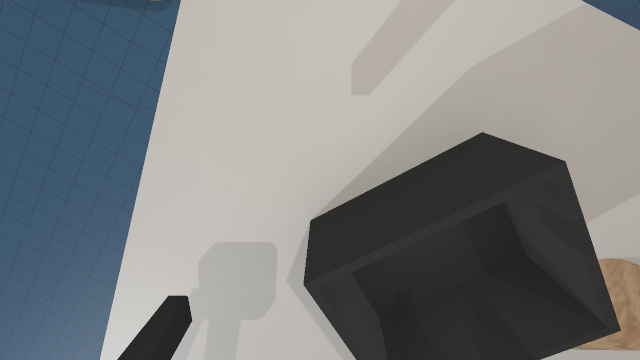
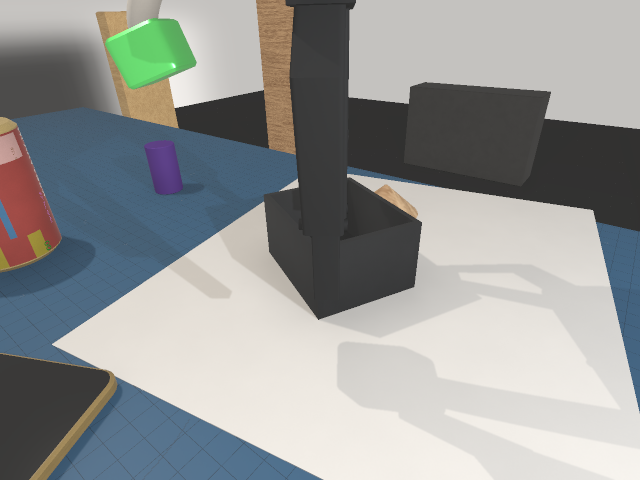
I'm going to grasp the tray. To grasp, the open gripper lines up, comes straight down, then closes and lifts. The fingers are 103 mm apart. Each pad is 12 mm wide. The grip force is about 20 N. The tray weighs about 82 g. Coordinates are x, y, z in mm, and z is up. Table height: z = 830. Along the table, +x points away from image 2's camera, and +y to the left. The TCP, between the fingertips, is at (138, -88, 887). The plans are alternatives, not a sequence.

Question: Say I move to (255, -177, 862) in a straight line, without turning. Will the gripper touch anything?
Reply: Yes.

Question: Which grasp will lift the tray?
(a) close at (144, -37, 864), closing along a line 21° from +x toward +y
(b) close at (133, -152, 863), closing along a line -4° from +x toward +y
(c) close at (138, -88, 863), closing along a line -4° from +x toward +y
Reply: (c)

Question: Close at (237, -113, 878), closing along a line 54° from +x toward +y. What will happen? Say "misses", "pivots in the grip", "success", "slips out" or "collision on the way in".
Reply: slips out

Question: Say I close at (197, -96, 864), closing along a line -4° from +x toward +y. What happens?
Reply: A finger hits the tray on the way in.

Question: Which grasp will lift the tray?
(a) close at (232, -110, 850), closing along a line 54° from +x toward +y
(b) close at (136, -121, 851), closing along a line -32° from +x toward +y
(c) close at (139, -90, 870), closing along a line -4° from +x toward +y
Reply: (c)

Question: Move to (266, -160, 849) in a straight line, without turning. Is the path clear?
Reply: No.

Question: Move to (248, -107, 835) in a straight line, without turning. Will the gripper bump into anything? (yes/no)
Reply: yes
